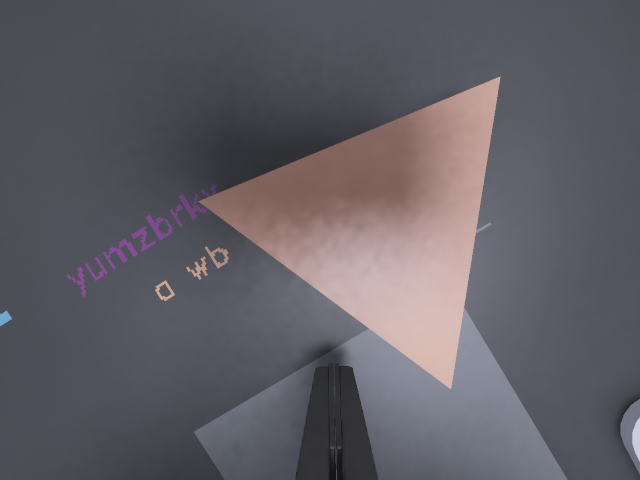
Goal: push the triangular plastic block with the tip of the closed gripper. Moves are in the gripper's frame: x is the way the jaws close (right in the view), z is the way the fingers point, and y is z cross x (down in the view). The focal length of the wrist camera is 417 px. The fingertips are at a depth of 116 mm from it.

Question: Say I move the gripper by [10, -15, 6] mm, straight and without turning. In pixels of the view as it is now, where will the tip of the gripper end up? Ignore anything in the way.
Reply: [369, 320]

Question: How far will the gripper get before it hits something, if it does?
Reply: About 13 mm
